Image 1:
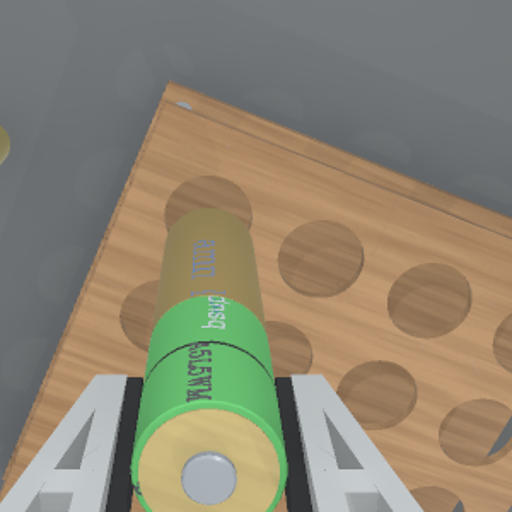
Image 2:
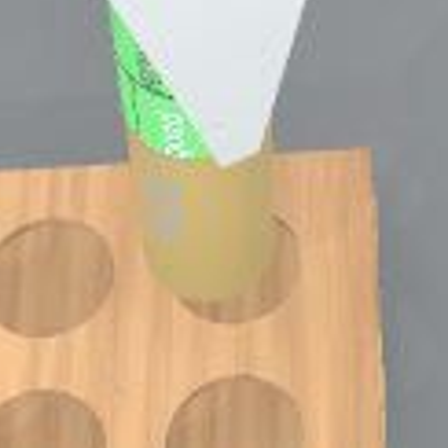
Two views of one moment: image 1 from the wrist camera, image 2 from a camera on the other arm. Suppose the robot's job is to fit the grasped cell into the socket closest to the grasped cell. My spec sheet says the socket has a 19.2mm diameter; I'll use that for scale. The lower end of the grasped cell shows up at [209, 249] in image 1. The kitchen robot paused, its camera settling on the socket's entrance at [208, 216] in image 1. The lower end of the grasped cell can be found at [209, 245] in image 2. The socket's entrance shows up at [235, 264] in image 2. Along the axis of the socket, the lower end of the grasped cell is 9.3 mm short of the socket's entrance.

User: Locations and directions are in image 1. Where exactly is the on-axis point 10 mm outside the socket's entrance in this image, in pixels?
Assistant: [208, 238]

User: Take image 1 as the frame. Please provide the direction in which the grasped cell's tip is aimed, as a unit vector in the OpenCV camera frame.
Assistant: [0.00, -0.17, 0.99]

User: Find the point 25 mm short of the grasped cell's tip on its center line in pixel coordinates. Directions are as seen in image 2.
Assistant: [202, 153]

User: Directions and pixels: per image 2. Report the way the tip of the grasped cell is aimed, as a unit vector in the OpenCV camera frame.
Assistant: [-0.14, 0.58, 0.81]

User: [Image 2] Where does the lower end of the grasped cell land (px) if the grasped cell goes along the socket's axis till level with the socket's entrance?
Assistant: [217, 272]

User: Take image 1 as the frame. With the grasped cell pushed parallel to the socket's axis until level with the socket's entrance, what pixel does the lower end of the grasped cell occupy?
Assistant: [208, 228]

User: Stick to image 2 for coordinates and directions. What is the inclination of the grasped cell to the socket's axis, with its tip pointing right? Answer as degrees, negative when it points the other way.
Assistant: -5

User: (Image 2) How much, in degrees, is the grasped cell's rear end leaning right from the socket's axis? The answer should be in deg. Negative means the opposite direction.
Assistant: 5

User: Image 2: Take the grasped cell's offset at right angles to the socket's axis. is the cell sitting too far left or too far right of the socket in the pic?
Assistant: too far left

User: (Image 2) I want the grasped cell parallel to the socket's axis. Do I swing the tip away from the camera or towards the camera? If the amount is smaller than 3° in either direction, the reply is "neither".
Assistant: neither

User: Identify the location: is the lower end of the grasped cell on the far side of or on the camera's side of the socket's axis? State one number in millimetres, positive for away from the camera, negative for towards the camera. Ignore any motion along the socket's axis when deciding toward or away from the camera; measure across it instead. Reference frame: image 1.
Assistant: 2.9
